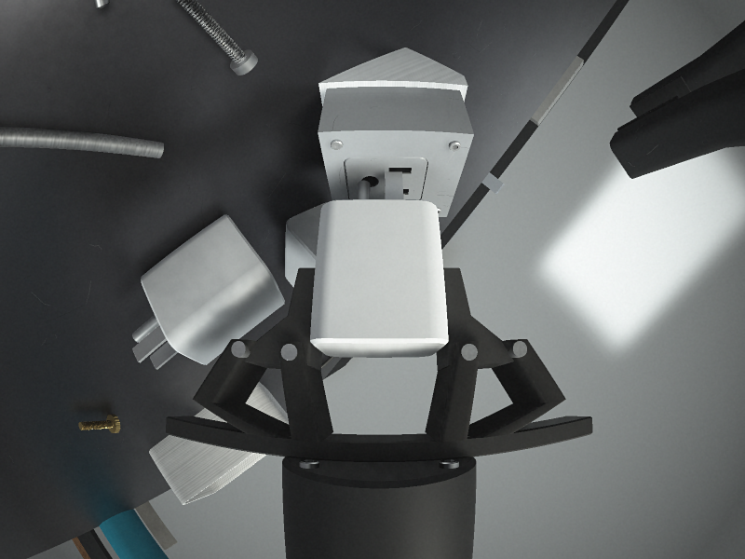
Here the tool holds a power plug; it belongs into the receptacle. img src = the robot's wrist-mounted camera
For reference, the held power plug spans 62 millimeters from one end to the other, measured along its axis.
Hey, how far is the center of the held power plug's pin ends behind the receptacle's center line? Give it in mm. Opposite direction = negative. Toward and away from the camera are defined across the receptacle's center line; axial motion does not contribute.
0.7
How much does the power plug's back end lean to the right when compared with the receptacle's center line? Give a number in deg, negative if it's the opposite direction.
0
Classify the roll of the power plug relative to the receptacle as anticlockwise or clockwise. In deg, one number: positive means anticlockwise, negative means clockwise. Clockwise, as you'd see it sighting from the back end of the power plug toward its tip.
0
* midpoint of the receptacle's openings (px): (385, 181)
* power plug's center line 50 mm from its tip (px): (379, 311)
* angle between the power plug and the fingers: 0 deg
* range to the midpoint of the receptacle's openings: 11.8 cm
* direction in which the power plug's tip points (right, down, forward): [0.00, -0.93, 0.36]
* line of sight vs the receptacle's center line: 50 deg
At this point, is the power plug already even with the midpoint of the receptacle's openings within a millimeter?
yes
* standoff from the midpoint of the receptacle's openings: 0.2 mm
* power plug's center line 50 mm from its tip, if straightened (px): (380, 312)
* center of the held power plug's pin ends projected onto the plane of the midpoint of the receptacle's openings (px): (379, 182)
